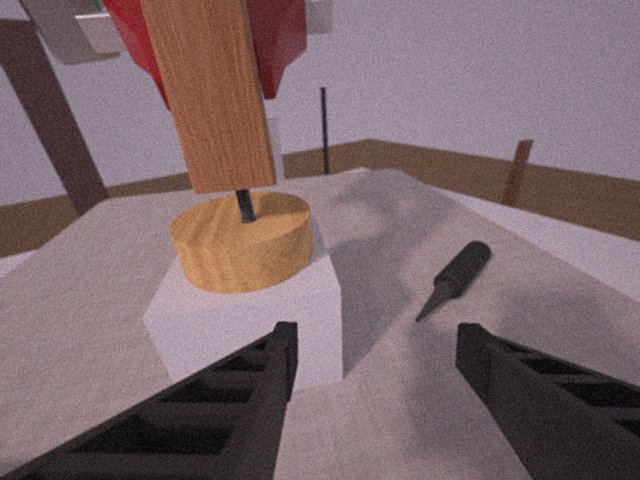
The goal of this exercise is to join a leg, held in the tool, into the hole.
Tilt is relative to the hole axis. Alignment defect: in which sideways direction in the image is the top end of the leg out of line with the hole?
Left
